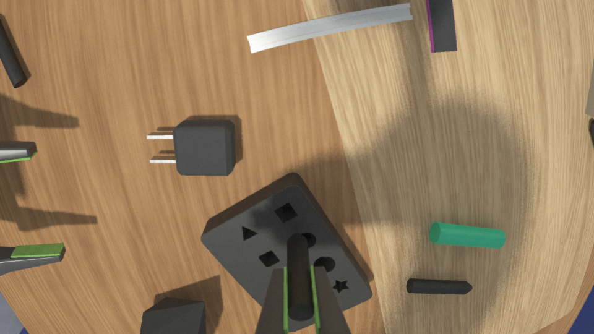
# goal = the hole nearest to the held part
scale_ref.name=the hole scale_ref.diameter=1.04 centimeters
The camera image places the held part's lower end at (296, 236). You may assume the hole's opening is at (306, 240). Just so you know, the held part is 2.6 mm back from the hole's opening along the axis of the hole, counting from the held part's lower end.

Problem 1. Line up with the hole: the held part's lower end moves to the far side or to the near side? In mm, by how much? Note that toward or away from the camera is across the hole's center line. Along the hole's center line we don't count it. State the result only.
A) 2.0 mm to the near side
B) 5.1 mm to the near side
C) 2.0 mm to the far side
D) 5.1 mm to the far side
D

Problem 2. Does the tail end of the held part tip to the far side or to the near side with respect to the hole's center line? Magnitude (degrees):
0 degrees

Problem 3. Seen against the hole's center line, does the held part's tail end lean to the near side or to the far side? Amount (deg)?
0 degrees

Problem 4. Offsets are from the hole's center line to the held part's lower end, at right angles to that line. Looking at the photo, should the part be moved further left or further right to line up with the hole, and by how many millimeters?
Further right, 4.6 mm

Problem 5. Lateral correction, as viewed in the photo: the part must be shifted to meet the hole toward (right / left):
Right
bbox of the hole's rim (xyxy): [296, 232, 316, 248]
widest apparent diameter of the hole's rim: 20 px
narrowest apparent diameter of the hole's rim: 16 px
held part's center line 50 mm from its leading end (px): (300, 307)
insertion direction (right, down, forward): [-0.04, -0.38, 0.93]
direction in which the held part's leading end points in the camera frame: [-0.04, -0.38, 0.93]
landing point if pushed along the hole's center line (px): (296, 233)
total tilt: 0 degrees
